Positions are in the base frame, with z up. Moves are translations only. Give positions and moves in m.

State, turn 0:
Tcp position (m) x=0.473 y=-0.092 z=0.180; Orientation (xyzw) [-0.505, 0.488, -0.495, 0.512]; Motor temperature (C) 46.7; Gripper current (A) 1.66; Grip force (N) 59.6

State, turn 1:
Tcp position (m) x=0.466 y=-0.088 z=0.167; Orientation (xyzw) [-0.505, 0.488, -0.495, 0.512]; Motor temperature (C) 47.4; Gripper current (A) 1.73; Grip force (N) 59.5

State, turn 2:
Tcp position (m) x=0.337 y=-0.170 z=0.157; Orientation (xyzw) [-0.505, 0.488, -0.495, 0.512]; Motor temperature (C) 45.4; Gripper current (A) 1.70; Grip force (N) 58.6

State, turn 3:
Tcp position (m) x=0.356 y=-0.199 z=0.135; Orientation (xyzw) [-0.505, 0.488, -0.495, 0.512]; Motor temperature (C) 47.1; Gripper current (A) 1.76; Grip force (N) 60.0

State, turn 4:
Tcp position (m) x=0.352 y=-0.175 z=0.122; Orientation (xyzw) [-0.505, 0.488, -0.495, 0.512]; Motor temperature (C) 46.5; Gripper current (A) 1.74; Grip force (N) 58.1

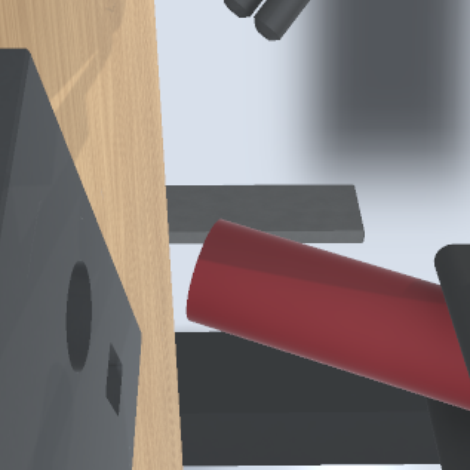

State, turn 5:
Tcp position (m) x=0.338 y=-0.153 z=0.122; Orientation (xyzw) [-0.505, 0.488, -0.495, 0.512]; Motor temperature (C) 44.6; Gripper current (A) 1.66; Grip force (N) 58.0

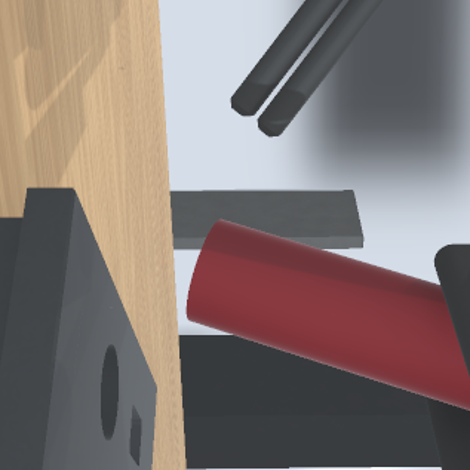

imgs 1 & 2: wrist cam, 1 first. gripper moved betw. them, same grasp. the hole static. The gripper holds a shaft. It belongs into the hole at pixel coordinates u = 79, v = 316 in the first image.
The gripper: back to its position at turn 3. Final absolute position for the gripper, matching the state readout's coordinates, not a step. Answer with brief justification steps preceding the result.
Now at x=0.338 y=-0.153 z=0.122
Move by x=0.018 y=-0.046 z=0.013
x: 0.338 + 0.018 = 0.356
y: -0.153 - 0.046 = -0.199
z: 0.122 + 0.013 = 0.135
So: x=0.356 y=-0.199 z=0.135
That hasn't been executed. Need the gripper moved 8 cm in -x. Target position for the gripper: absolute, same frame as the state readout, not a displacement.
x=0.258 y=-0.153 z=0.122
